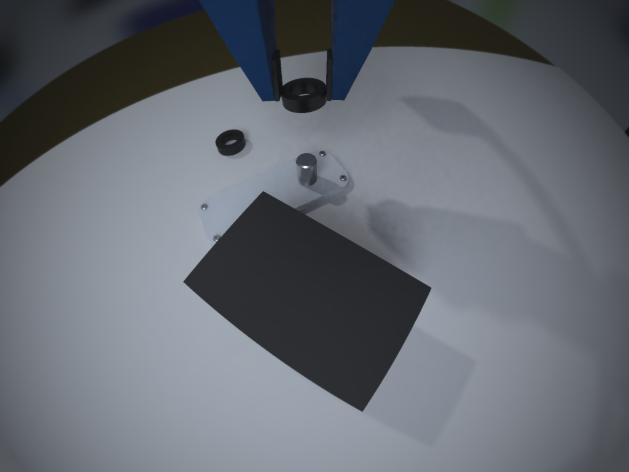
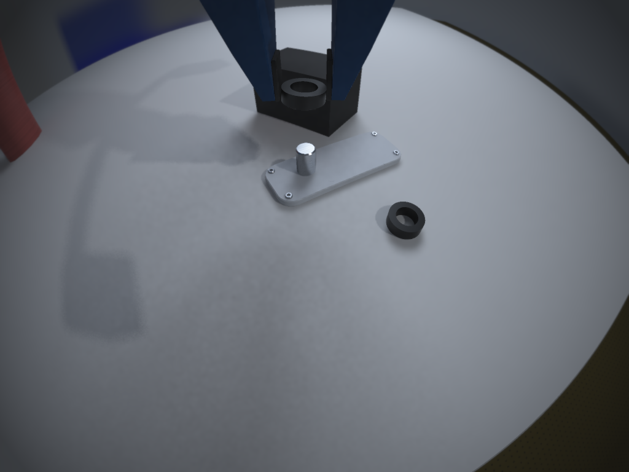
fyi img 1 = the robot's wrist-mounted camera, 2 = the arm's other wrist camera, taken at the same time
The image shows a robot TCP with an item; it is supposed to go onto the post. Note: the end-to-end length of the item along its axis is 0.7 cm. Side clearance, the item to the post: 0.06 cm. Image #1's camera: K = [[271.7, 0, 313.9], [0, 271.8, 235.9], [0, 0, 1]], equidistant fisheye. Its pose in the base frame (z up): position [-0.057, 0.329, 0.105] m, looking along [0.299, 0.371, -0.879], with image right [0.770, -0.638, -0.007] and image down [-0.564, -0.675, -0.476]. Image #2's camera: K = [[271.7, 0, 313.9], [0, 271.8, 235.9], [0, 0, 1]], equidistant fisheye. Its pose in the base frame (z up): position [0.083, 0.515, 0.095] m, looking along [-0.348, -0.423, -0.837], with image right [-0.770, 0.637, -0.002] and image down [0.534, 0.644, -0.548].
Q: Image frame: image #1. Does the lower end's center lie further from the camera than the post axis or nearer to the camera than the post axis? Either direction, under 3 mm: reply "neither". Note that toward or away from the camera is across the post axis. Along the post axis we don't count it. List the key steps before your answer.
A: Image #1: lower end at (304, 100), post at (306, 159)
Image #2: lower end at (303, 99), post at (305, 148)
Let g be the gap along the axis, d the offset away from image #1's camera, and s the offset to the right in image #1
s ≈ 0.4 mm
In image #1 it looks 28.7 mm out along the axis: 0.7 g + 0.71 d = 28.7
In image #2 it looks 24.0 mm out along the axis: 0.79 g - 0.62 d = 24.0
Solving: g = 35.0 mm, d = 5.9 mm
So: Further

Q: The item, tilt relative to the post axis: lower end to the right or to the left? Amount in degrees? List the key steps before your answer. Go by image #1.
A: Lower end at (304, 100)
10 mm back along its center line: (302, 83)
If it were straight, that would be at (304, 83)
The difference has a component of 1.6 px to the left
At about 2.21 px/mm, that's 1.6 / 2.21 = 0.7 mm
Its rear end leans asin(0.7 / 10) = 4° that way, so its lower end points to the right
So: 4° right
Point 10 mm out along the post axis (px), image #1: (305, 146)
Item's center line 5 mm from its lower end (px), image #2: (303, 90)
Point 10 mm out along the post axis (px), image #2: (305, 134)
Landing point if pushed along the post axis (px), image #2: (305, 154)
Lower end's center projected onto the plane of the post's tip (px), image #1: (306, 152)
